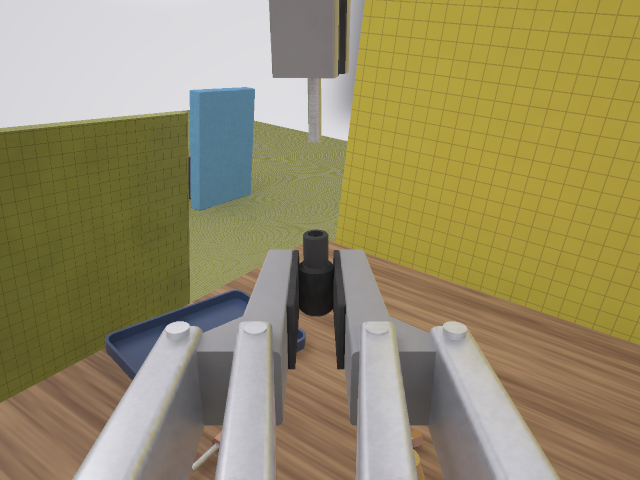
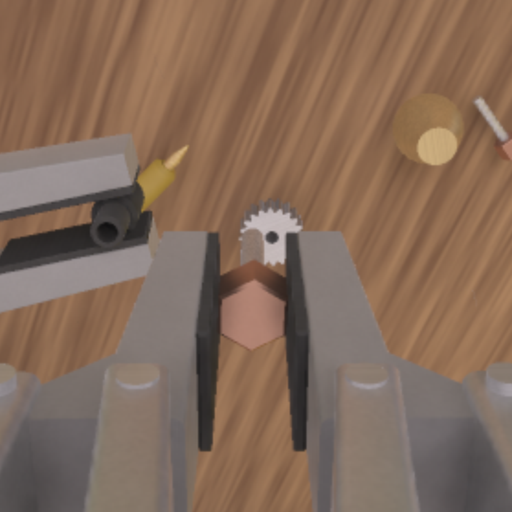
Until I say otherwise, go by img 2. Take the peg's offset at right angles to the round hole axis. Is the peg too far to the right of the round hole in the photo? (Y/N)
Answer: Y
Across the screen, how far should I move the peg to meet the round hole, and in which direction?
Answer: 27.7 mm to the left
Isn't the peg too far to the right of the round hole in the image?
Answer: Yes
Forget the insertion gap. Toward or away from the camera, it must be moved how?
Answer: Away from the camera
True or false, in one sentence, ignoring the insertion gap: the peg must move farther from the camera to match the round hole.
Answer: True, it must move farther from the camera.
